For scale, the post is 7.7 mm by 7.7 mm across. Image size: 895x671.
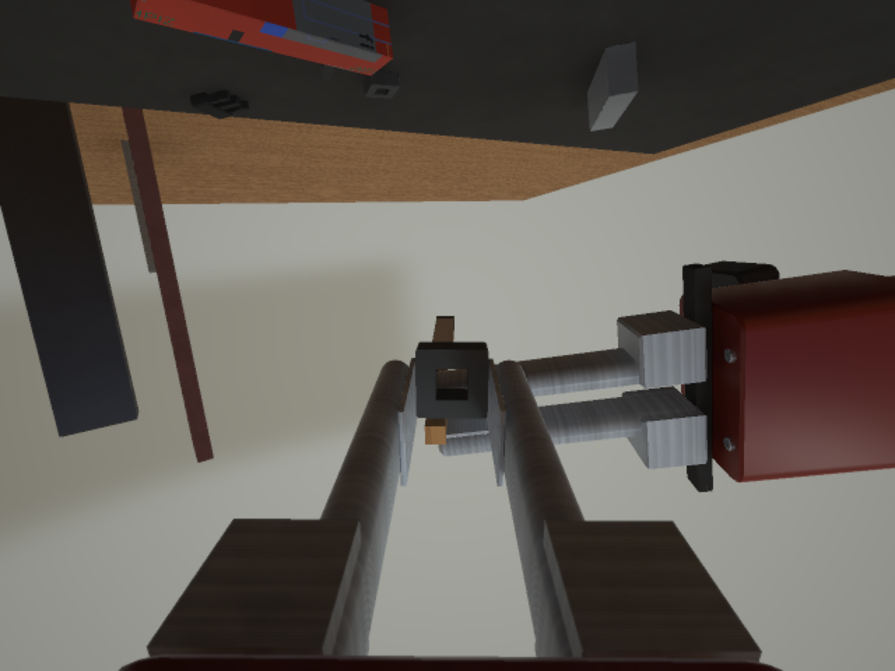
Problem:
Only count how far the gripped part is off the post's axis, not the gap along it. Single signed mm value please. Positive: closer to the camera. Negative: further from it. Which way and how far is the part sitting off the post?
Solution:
25.3

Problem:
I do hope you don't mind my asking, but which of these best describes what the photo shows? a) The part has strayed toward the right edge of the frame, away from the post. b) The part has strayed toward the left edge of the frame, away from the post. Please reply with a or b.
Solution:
a
